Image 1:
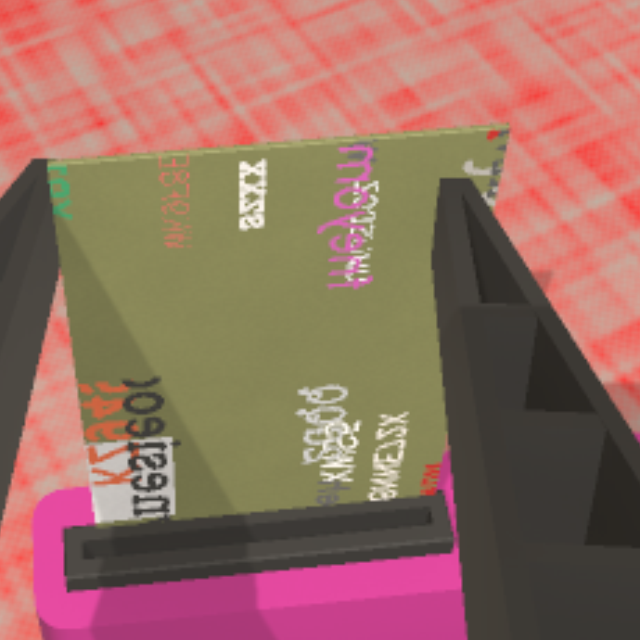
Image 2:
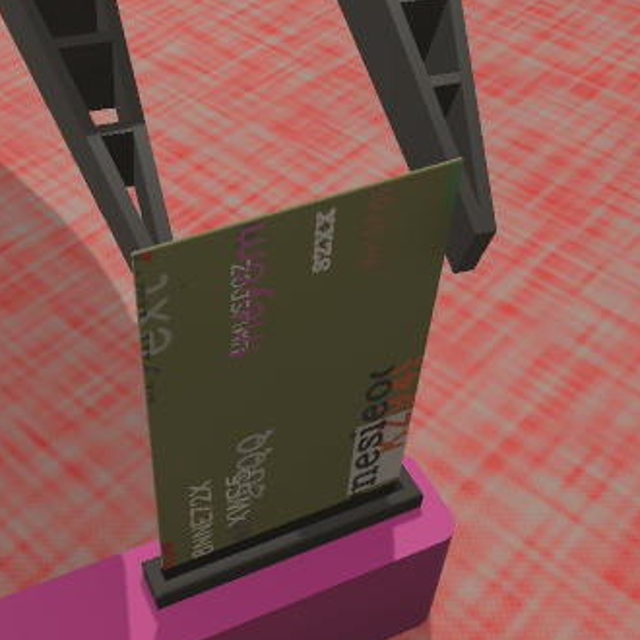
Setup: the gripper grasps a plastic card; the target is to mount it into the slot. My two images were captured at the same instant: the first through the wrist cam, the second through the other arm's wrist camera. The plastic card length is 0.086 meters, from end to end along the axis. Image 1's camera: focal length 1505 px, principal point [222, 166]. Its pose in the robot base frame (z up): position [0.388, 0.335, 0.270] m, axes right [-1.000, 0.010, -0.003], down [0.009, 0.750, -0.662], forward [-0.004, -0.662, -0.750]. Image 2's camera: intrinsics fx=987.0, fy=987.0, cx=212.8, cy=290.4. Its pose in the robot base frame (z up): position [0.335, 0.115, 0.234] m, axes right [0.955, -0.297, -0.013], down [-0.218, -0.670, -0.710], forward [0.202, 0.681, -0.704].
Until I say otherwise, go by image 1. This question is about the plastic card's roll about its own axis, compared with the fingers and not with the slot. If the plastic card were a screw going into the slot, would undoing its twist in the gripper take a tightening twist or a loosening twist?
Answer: It would take a tightening twist of 9.4 degrees.
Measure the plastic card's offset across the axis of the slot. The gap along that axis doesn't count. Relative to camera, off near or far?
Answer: Far
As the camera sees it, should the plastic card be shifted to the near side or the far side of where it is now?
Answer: the near side
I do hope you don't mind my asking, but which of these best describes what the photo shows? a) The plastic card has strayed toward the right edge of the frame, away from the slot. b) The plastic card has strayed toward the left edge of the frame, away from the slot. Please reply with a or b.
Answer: a
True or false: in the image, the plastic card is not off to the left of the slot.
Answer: True
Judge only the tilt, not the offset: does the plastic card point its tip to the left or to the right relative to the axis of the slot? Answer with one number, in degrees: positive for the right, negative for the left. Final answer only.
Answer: 0.0
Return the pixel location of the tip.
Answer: [266, 509]
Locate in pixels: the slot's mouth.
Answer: [258, 532]
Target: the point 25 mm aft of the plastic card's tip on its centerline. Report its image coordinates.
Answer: [269, 424]
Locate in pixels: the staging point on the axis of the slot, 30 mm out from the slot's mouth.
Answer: [261, 433]
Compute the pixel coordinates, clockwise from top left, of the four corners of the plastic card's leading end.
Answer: [104, 522], [425, 490], [426, 495], [104, 527]
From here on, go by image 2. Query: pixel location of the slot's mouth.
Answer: [286, 527]
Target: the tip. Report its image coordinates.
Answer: [283, 522]
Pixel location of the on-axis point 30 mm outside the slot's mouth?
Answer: [292, 442]
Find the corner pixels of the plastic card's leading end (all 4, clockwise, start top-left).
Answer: [168, 564], [390, 479], [392, 482], [169, 568]
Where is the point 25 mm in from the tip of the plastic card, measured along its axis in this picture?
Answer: [288, 450]
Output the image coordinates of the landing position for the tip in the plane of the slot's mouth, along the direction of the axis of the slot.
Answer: [283, 534]
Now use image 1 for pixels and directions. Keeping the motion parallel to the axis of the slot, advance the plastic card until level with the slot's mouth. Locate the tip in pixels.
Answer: [265, 523]
